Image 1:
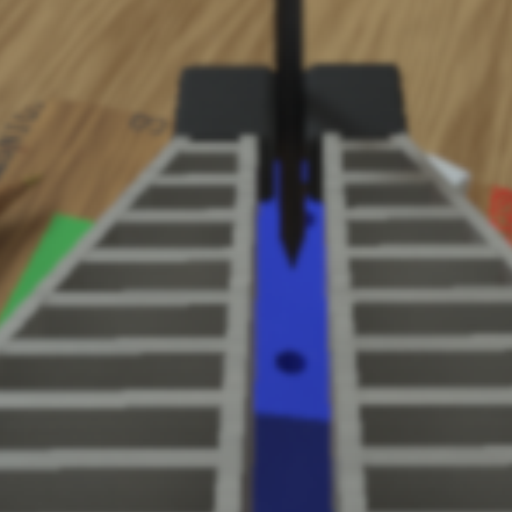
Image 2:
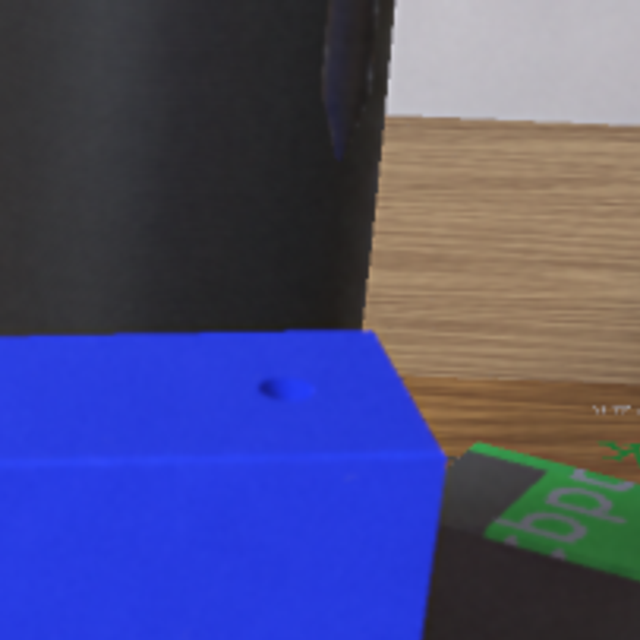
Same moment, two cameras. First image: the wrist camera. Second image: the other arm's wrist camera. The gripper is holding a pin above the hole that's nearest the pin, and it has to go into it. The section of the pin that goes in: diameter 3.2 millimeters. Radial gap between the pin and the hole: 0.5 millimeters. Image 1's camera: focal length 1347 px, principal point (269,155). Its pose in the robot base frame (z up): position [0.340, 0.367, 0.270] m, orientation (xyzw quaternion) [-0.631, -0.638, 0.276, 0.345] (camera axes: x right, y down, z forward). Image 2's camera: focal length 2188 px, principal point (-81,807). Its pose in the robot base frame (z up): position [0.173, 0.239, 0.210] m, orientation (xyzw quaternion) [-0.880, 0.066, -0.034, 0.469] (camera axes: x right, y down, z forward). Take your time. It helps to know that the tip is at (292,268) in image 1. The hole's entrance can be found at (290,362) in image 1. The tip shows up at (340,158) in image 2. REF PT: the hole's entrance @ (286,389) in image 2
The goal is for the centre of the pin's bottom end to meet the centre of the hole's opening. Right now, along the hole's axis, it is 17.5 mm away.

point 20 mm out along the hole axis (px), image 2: (313,116)
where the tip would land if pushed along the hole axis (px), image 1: (278,371)
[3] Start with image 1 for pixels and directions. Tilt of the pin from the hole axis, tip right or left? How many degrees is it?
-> 6.9° right
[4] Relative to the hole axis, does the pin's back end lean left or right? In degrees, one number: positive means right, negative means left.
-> -6.9
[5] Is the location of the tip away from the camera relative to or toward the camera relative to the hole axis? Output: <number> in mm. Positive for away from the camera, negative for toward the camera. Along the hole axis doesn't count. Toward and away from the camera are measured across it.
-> -1.9
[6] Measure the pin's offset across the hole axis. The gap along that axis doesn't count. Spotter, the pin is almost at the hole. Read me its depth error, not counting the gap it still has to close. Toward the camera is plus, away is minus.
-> +1.9 mm
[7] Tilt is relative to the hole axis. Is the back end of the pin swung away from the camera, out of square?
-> Yes
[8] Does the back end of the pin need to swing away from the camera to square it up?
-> No
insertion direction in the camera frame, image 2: [0.00, 0.83, 0.56]
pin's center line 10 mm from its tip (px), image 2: (352,14)
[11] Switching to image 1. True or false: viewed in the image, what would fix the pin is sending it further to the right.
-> True
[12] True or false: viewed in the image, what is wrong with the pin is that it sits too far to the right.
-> False
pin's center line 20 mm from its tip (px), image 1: (290,126)
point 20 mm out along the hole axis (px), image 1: (307,244)
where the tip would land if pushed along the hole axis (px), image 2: (314,396)
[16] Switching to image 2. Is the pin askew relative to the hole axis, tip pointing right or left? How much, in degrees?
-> 1.1° right
